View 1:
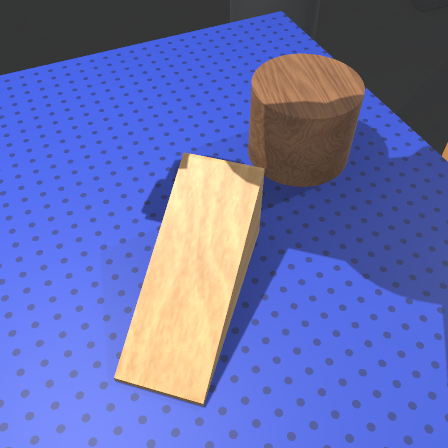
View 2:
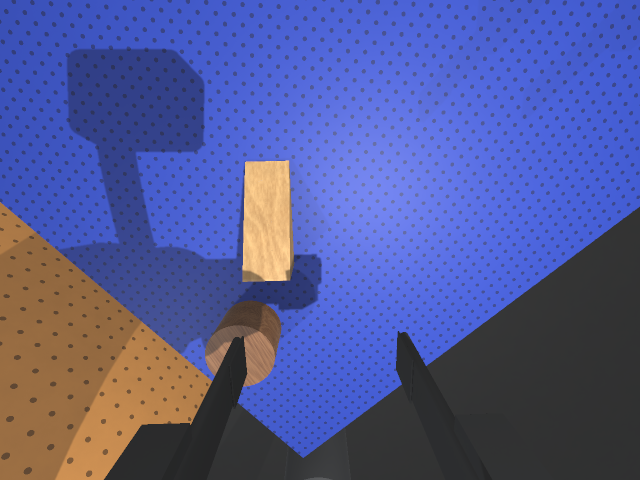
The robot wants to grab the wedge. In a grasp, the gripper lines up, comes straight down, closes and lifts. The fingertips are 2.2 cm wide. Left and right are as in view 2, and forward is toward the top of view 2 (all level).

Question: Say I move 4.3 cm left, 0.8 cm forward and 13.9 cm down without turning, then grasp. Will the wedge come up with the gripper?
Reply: Yes

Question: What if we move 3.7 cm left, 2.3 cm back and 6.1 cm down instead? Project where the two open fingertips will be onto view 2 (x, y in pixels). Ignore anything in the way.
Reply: (217, 330) and (321, 327)

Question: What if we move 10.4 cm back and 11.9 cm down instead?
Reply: (280, 372) and (357, 369)
